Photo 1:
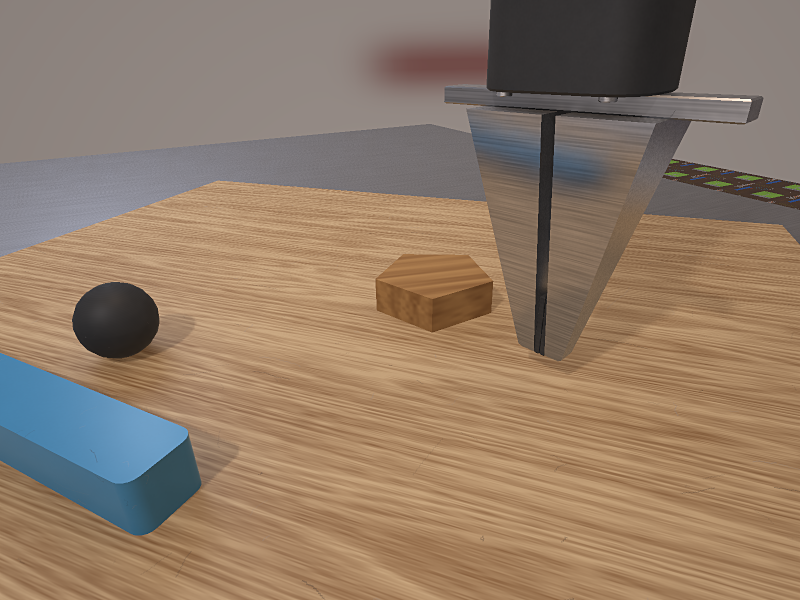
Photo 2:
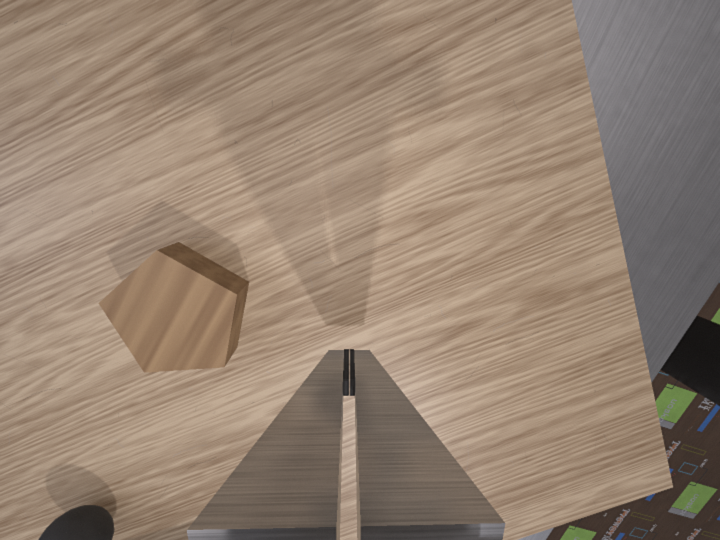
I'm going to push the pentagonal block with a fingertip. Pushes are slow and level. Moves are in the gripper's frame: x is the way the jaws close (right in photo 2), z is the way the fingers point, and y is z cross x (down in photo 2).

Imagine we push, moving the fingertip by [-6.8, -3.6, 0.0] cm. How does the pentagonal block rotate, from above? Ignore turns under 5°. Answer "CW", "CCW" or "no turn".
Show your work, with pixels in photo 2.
The push goes from [349, 355] to [195, 283].
In photo 2, it goes mostly left.
The center of mass is at [182, 311]. Projected to the push's height, it's at [178, 315].
The push's line passes above the center of mass.
Pushing left, above the center of mass, turns it counterclockwise.
Answer: CCW

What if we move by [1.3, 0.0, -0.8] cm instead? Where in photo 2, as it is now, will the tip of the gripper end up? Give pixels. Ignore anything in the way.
[378, 364]

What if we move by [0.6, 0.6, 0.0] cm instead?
[361, 366]
